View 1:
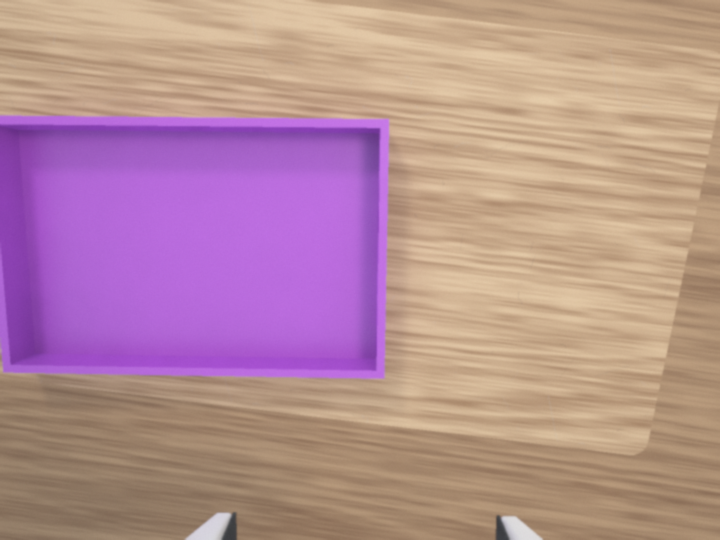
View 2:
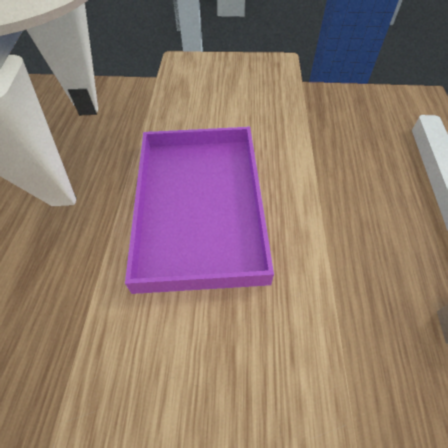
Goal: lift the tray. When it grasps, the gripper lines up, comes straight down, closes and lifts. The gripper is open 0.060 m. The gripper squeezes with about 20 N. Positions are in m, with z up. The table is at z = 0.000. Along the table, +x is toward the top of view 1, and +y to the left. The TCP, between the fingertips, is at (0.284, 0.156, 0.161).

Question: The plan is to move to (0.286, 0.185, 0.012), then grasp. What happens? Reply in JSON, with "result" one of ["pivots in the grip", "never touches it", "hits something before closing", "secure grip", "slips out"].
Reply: {"result": "hits something before closing"}

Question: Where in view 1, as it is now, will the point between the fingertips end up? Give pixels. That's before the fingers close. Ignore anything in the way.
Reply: (311, 345)
